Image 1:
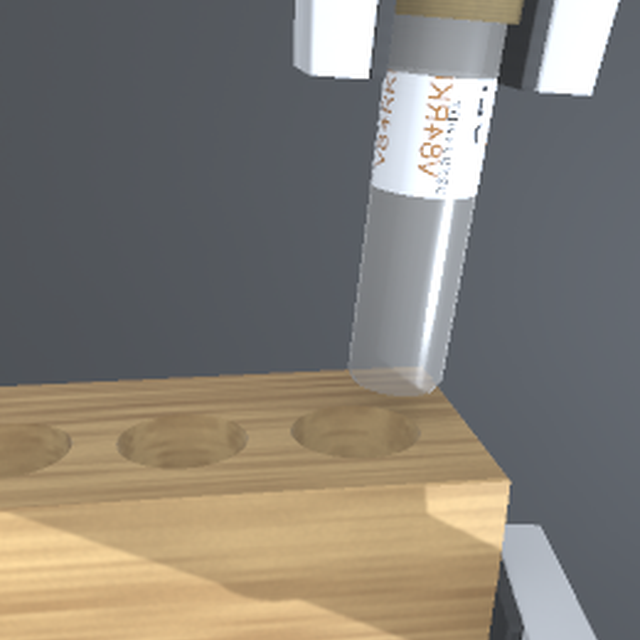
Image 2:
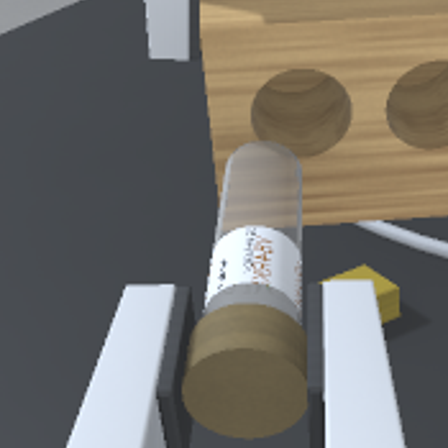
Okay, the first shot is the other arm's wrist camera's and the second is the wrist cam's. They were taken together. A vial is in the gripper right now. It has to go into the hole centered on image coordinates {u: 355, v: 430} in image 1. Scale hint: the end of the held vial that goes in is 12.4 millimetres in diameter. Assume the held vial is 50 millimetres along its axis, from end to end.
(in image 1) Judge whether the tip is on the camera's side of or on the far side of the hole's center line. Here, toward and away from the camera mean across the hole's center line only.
far side

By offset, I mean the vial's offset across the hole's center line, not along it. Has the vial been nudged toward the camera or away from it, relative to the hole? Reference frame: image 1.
Away from it

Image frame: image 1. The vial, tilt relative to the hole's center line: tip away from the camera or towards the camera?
away

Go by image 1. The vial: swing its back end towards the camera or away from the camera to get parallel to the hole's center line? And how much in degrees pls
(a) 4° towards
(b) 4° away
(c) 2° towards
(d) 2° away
d

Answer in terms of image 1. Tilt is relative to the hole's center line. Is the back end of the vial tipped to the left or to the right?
right

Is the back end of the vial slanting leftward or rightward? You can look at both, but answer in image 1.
It slants rightward.
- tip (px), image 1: (393, 379)
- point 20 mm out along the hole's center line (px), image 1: (360, 270)
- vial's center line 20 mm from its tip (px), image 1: (417, 225)
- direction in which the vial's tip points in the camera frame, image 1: [-0.07, 0.86, 0.50]
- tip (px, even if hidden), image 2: (264, 171)
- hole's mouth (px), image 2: (301, 114)
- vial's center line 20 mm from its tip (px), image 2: (258, 244)
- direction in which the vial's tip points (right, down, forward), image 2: [-0.01, -0.59, 0.80]
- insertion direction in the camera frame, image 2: [-0.10, -0.63, 0.77]
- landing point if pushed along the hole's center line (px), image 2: (263, 159)
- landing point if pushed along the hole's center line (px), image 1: (392, 404)
